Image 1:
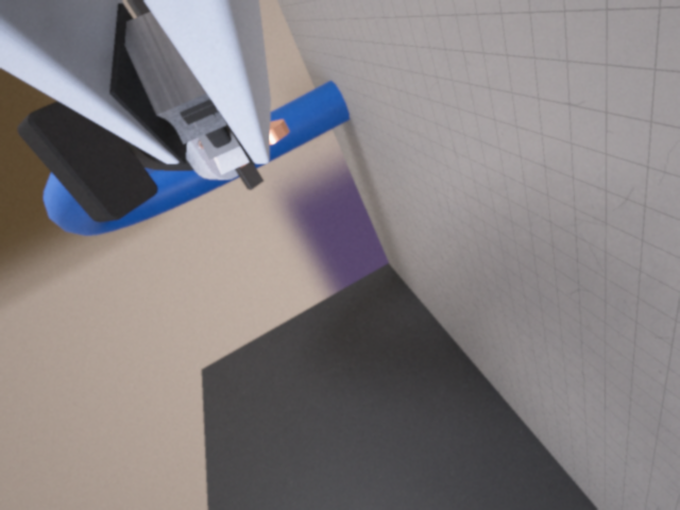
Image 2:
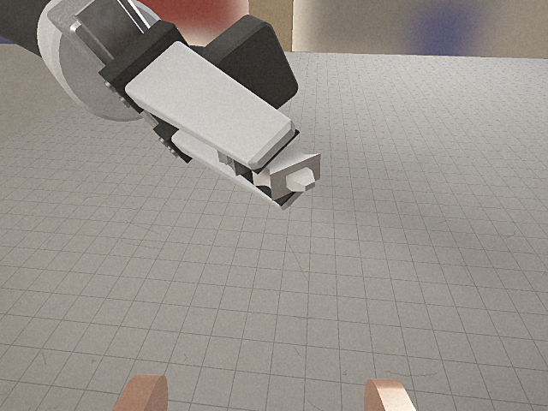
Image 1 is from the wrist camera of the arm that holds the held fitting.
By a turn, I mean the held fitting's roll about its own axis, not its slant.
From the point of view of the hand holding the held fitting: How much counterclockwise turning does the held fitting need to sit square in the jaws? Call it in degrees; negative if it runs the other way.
-26
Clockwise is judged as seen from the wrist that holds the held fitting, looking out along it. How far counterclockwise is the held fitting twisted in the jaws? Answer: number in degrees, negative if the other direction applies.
+26
